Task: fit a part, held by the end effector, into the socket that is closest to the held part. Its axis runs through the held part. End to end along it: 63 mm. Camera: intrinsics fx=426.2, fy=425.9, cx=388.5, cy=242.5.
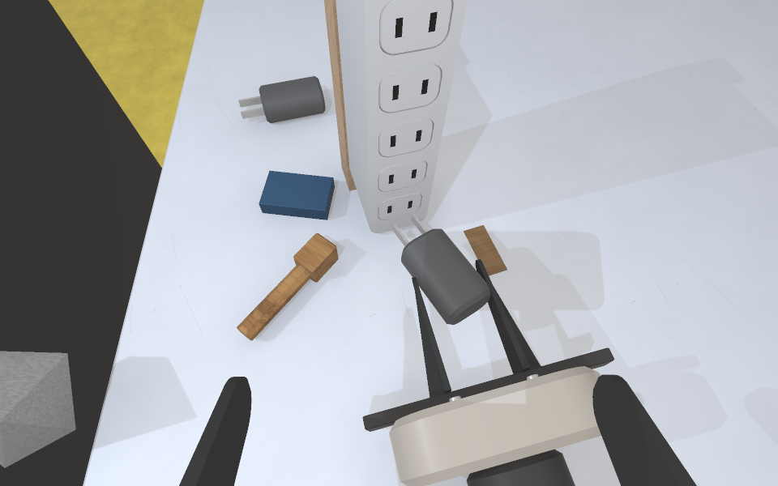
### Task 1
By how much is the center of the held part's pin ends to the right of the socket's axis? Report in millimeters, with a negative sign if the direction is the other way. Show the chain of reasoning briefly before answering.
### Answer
Tip at (403, 221), socket at (399, 207)
Gap along the axis ≈ 11.4 mm
Pushed straight in, it lands at (396, 205)
Its miss has a component of 2.4 px to the left
Scale that way ≈ 1.71 px/mm
Offset = 2.4 / 1.71 = 1.4 mm
Final answer: -1.4

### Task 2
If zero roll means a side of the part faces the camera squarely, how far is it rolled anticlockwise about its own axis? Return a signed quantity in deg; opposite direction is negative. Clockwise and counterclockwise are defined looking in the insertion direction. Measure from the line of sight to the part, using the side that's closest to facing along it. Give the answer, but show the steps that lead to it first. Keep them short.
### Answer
Across its tip, its midline runs from (392, 227) to (413, 216)
Square to the camera, that would run from (393, 229) to (412, 214)
So it's rolled about 21° clockwise
Final answer: -21

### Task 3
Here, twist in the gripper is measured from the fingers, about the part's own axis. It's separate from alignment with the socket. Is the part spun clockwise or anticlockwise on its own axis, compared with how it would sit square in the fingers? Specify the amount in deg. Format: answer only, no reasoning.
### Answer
7° clockwise

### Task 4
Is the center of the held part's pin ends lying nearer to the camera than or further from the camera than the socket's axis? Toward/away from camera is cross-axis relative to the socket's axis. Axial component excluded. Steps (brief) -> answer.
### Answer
Tip at (403, 221), socket at (399, 207)
Gap along the axis ≈ 11.4 mm
Pushed straight in, it lands at (396, 205)
Its miss has a component of 2.3 px nearer to the camera
Scale that way ≈ 0.9 px/mm
Offset = 2.3 / 0.9 = 2.6 mm
Final answer: Nearer

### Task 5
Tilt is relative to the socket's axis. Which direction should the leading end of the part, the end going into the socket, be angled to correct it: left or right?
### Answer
right

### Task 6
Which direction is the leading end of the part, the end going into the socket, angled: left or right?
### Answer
left
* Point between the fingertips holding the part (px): (445, 269)
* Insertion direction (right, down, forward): [-0.30, -0.84, 0.46]
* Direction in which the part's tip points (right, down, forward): [-0.54, -0.73, 0.42]
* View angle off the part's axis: 64°
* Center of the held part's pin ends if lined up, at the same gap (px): (406, 222)
